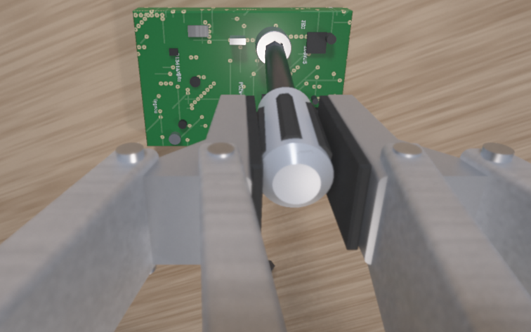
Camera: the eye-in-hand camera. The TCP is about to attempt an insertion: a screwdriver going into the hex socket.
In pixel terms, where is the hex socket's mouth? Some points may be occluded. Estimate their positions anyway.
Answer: (273, 49)

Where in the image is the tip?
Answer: (274, 50)

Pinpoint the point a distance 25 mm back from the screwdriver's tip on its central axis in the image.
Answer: (276, 65)

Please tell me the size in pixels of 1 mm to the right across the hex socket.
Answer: 2.2

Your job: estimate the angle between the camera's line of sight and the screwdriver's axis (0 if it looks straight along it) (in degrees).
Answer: 14

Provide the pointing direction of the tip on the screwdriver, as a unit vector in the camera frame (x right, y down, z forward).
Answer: [0.05, -0.44, 0.90]

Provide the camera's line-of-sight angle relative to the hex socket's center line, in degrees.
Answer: 14

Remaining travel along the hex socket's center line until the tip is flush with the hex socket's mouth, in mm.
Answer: Hard to tell when looking along the axis: probably 0 to 13 mm. A look from the side would help.

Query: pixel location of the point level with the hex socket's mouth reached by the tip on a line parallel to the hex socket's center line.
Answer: (273, 49)

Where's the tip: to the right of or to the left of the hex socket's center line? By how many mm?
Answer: 0.1 mm left

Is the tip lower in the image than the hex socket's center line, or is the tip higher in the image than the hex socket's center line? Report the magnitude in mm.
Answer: 0.0 mm

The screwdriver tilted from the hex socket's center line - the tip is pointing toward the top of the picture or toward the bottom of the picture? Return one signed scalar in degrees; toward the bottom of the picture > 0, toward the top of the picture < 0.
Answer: -1

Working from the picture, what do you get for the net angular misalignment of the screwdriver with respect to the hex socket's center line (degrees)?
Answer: 3
